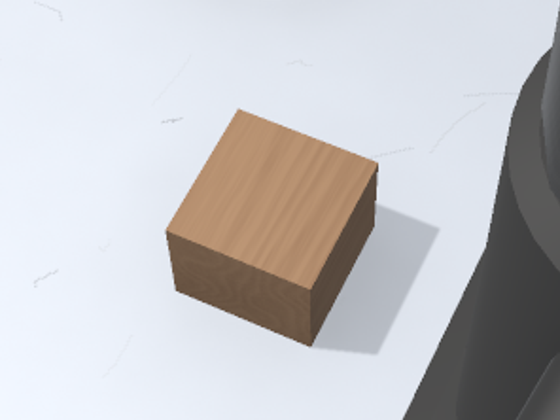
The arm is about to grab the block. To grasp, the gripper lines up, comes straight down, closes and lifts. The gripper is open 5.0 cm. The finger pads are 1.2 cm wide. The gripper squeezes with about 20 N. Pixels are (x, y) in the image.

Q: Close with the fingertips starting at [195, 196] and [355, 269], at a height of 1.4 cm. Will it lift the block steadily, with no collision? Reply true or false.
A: true
